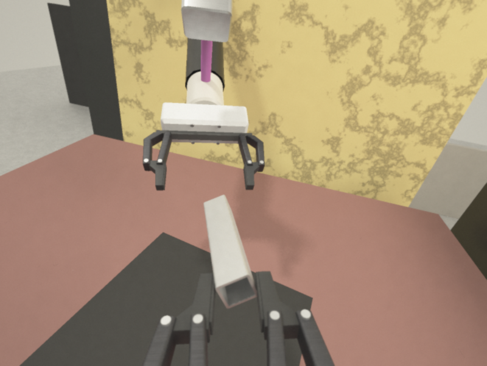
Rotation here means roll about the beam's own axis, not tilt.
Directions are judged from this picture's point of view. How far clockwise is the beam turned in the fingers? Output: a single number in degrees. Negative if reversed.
-18
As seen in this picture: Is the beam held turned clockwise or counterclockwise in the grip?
Counterclockwise
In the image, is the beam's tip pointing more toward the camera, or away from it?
Away
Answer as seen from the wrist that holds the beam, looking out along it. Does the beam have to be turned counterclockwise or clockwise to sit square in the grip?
Clockwise
